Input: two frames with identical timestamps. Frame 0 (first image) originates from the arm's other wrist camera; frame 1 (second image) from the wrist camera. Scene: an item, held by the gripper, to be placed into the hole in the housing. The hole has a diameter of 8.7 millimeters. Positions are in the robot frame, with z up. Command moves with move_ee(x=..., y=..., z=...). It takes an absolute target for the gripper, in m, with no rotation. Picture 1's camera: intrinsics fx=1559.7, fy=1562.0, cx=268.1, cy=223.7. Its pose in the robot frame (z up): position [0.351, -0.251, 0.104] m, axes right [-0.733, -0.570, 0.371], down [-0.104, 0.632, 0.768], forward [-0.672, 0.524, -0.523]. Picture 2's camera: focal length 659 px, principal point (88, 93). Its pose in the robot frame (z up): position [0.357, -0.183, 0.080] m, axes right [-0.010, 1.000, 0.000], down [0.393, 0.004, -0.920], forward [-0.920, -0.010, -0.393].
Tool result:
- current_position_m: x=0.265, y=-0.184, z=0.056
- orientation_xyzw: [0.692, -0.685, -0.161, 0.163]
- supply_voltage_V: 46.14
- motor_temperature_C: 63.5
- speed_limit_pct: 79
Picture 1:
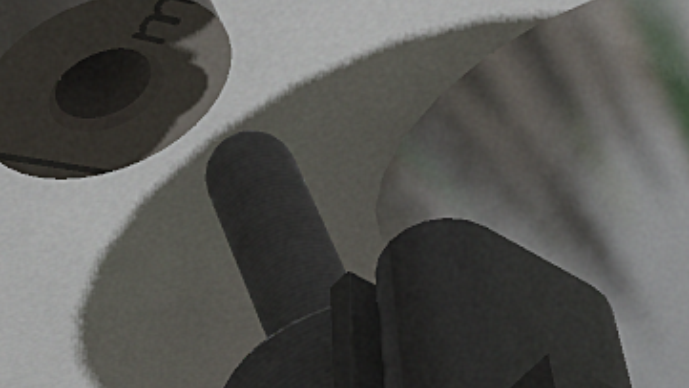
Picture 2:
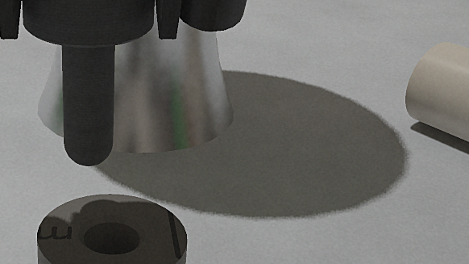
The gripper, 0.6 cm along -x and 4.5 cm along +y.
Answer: move_ee(x=0.259, y=-0.139, z=0.056)

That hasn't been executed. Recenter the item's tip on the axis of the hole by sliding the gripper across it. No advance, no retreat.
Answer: move_ee(x=0.274, y=-0.180, z=0.056)
